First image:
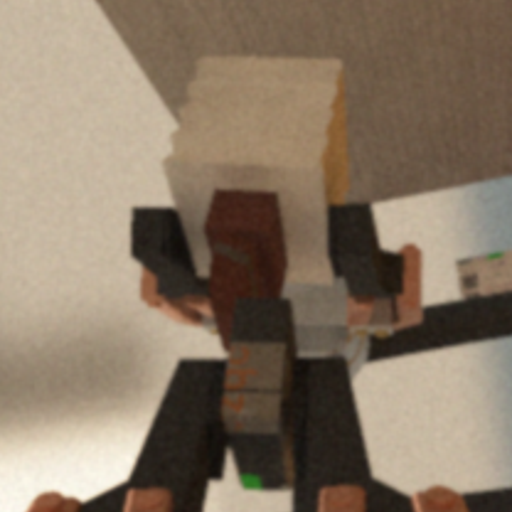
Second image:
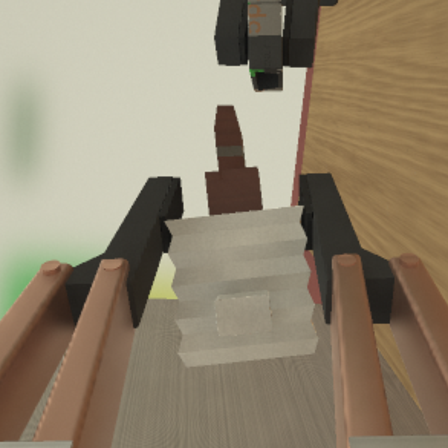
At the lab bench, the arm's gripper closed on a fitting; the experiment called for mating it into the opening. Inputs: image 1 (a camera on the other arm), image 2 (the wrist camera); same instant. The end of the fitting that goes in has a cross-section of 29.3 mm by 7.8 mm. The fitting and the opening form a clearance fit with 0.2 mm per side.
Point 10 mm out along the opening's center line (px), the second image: (267, 107)
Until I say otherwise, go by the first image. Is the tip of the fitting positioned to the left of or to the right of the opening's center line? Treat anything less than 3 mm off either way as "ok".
Left
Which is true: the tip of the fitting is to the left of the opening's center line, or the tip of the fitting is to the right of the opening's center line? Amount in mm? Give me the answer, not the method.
10.5 mm left
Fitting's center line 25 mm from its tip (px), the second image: (235, 182)
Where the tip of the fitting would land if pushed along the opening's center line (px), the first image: (221, 378)
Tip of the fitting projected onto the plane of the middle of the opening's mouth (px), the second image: (226, 71)
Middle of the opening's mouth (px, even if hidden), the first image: (270, 342)
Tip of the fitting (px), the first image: (227, 332)
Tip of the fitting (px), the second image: (227, 110)
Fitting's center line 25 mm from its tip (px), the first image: (246, 256)
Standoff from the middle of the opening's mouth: 13.5 mm
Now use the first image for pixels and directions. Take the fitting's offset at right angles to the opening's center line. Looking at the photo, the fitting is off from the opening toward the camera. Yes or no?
No
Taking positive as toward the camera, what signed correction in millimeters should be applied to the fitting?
+18.3 mm
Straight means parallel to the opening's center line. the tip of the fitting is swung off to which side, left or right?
left
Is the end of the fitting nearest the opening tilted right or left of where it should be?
left
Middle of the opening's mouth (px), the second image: (267, 81)
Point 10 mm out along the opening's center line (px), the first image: (274, 306)
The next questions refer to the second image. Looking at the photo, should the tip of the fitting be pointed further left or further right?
It should be pointed further right.
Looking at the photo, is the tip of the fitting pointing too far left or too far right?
It's pointing too far left.
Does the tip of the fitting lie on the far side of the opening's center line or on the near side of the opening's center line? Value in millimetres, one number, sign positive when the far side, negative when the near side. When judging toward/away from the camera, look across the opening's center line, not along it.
-15.2
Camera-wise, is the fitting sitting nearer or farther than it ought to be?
nearer
